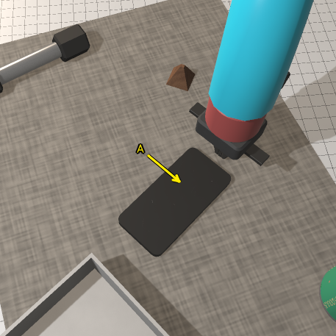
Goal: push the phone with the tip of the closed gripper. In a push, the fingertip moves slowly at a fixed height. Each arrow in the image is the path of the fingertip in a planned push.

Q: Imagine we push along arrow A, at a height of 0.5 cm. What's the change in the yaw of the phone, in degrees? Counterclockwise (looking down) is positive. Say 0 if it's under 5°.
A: -17
